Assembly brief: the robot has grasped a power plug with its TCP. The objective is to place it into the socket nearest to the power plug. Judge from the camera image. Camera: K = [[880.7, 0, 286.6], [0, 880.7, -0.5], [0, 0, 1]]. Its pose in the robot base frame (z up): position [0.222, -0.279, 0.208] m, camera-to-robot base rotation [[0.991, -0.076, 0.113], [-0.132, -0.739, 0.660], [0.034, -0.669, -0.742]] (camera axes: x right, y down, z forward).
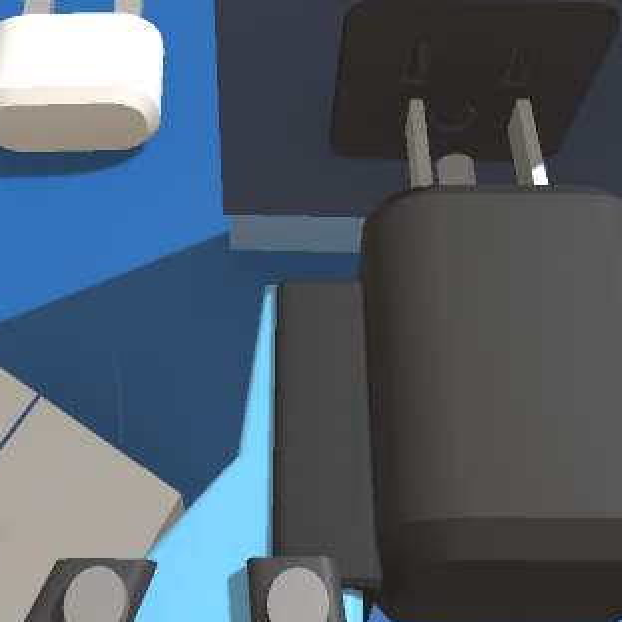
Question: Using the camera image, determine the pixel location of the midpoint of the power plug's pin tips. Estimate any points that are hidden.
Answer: (460, 135)

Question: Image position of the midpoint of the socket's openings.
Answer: (461, 90)

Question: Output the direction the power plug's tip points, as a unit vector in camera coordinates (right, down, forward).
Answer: [0.01, -0.74, 0.67]

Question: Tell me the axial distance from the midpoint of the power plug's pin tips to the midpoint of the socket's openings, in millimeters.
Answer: 4 mm

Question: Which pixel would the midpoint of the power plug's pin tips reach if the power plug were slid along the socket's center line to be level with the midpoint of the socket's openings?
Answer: (456, 110)

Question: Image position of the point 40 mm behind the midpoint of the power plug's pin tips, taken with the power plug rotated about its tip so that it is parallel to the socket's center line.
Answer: (512, 489)

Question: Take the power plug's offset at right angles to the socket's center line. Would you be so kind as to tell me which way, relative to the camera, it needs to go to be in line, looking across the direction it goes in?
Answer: Toward the camera

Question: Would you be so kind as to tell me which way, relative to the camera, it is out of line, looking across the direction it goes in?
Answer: Away from the camera

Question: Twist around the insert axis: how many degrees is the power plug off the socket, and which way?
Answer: 3°, counterclockwise

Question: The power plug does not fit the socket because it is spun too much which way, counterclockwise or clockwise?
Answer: counterclockwise

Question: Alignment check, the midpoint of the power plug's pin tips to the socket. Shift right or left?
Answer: right

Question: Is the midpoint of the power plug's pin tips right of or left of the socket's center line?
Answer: left

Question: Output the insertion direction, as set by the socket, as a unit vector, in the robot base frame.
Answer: [0.14, 0.99, 0.00]

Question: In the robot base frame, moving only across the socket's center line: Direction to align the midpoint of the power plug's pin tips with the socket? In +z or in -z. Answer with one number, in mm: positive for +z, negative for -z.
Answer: 4

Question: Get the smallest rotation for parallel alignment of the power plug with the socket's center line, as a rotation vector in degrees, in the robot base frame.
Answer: [0, 0, 0]
